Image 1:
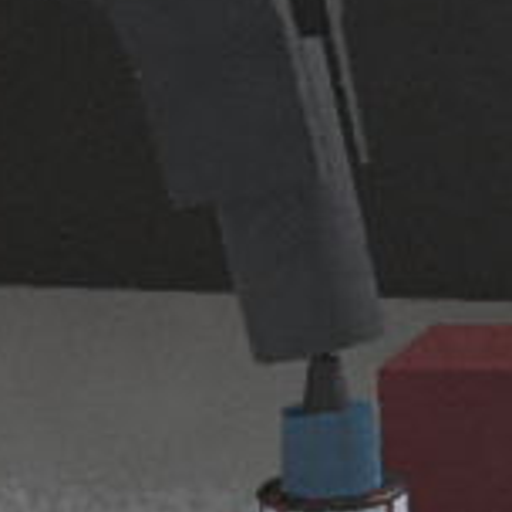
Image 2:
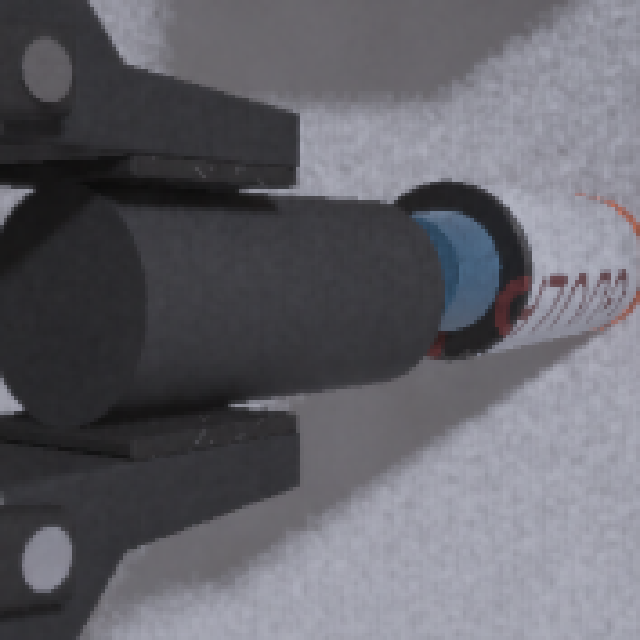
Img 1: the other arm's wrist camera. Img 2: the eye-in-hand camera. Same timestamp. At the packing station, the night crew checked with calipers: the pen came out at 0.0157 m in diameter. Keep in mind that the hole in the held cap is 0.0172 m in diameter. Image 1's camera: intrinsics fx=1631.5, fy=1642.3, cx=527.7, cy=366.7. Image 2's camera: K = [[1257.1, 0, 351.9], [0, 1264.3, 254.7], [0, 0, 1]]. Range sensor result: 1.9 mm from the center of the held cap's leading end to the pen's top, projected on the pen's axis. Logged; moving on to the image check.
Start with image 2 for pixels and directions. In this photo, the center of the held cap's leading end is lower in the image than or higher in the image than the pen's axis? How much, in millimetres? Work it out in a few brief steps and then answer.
Leading end at (368, 291), pen at (376, 274)
Gap along the axis ≈ 1.9 mm
Pushed straight on, it lands at (375, 291)
Its miss has a component of 16.7 px toward the bottom of the picture
Scale that way ≈ 8.64 px/mm
Offset = 16.7 / 8.64 = 1.9 mm
So: lower, 1.9 mm
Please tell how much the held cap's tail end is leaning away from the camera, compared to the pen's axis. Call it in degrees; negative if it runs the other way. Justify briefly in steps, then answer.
Leading end at (368, 291)
30 mm back along its center line: (186, 299)
If it were straight, that would be at (231, 303)
The difference has a component of 46.9 px further from the camera
At about 8.94 px/mm, that's 46.9 / 8.94 = 5.2 mm
Its tail end leans asin(5.2 / 30) = 10° that way, so its leading end points nearer to the camera
So: 10
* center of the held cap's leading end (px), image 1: (319, 346)
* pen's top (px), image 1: (324, 356)
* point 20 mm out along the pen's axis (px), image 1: (316, 228)
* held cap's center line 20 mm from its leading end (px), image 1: (290, 219)
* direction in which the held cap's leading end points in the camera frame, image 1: [0.20, 0.96, 0.17]
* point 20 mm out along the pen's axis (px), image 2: (293, 278)
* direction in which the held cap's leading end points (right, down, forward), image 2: [0.59, 0.00, 0.81]
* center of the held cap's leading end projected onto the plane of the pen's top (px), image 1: (320, 359)
